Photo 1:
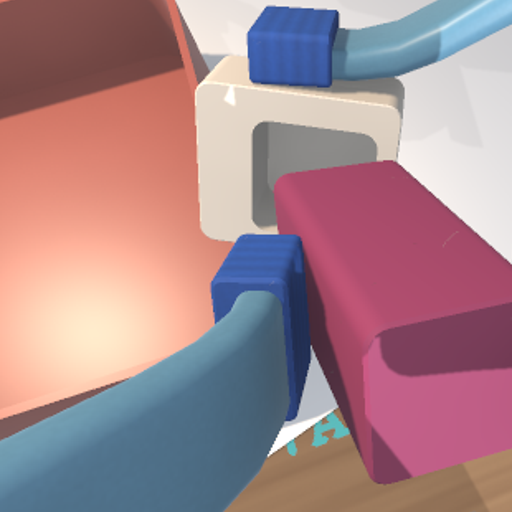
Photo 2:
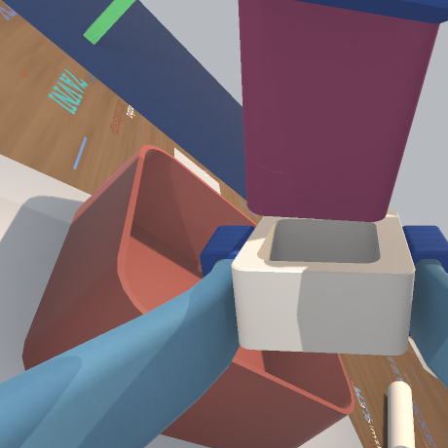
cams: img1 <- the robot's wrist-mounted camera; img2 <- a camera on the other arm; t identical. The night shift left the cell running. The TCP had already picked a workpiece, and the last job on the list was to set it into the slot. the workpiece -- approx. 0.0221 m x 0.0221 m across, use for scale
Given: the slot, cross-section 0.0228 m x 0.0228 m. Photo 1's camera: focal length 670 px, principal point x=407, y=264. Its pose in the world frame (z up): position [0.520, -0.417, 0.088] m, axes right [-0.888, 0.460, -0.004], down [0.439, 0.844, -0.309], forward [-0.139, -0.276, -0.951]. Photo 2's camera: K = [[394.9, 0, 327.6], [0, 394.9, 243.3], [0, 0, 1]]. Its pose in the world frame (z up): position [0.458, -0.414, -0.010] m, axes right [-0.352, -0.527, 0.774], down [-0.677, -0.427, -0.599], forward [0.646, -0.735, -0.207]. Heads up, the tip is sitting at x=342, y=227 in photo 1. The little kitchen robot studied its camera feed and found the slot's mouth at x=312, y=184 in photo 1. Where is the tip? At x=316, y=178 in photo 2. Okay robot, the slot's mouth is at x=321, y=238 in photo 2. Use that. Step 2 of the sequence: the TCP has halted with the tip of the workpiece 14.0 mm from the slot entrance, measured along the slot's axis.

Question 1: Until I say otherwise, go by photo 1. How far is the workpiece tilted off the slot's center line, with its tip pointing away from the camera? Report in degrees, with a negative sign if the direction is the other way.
12
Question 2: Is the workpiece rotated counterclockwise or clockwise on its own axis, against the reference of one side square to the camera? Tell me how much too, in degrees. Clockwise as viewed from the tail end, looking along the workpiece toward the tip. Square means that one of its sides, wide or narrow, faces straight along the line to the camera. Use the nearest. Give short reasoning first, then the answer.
Across its tip, its midline runs from x=280, y=237 to x=400, y=217
Square to the camera, that would run from x=291, y=263 to x=392, y=191
So it's rolled about 29° clockwise
Answer: 29° clockwise
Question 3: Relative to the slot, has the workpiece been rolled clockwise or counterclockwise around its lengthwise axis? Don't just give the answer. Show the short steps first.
Across its tip, its midline runs from x=280, y=237 to x=400, y=217
Matched to the slot, that would run from x=280, y=229 to x=400, y=224
So it's rolled about 7° counterclockwise
Answer: counterclockwise
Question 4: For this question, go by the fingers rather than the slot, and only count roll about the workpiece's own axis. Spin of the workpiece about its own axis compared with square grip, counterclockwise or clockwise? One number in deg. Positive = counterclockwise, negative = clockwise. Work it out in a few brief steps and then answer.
Across its tip, its midline runs from x=280, y=237 to x=400, y=217
Square in the fingers, that would run from x=280, y=236 to x=400, y=218
So it's rolled about 1° counterclockwise
Answer: 1
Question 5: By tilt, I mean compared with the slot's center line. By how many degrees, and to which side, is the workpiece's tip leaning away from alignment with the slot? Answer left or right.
20 degrees, left
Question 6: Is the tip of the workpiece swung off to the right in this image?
No.
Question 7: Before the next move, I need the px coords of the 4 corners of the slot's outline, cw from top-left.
x=251, y=118, x=379, y=135, x=367, y=243, x=251, y=229
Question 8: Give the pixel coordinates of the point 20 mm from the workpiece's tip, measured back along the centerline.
x=379, y=279
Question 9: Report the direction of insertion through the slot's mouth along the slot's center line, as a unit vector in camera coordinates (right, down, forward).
[0.02, -0.54, 0.84]
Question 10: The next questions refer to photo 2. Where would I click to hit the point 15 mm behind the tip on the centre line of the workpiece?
x=325, y=94
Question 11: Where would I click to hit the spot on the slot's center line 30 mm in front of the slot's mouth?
x=321, y=78
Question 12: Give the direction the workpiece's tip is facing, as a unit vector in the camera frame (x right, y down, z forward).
[-0.11, 0.71, 0.70]
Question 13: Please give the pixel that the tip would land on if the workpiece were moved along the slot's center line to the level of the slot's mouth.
x=317, y=252
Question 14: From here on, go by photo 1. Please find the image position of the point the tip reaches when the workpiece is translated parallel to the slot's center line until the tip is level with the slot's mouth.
x=350, y=190
